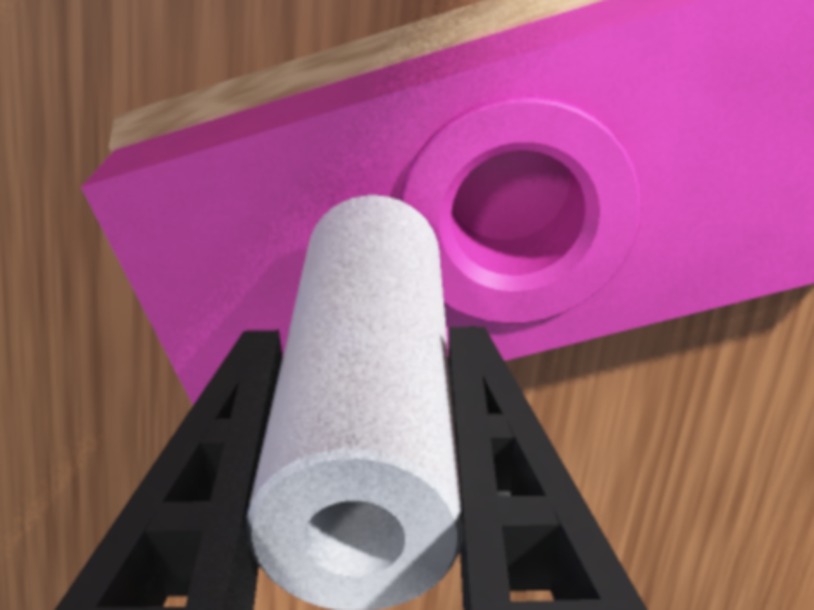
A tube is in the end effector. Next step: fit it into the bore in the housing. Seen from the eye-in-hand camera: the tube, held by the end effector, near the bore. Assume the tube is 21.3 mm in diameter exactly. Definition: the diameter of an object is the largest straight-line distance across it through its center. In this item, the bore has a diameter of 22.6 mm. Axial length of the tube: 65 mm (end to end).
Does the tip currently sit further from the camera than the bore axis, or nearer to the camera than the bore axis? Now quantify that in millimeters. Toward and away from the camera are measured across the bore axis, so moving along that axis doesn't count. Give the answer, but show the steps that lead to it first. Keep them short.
Tip at (373, 257), bore at (519, 219)
Gap along the axis ≈ 5.3 mm
Pushed straight in, it lands at (374, 243)
Its miss has a component of 6.8 px further from the camera
Scale that way ≈ 5.51 px/mm
Offset = 6.8 / 5.51 = 1.2 mm
Answer: further, 1.2 mm

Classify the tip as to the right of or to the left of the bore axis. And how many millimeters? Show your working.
Tip at (373, 257), bore at (519, 219)
Gap along the axis ≈ 5.3 mm
Pushed straight in, it lands at (374, 243)
Its miss has a component of 146.9 px to the left
Scale that way ≈ 6.0 px/mm
Offset = 146.9 / 6.0 = 24.5 mm
Answer: left, 24.5 mm

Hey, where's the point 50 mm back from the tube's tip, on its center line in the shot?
(360, 446)

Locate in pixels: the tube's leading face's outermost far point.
(382, 313)

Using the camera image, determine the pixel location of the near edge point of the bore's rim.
(515, 154)

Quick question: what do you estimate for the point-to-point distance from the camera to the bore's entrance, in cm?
14.5 cm

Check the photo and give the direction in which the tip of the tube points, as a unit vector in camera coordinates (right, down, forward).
[0.00, -0.50, 0.87]

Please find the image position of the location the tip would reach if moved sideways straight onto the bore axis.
(523, 232)

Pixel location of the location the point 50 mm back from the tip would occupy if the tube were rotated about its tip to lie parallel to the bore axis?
(360, 446)

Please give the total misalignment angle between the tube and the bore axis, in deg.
0°
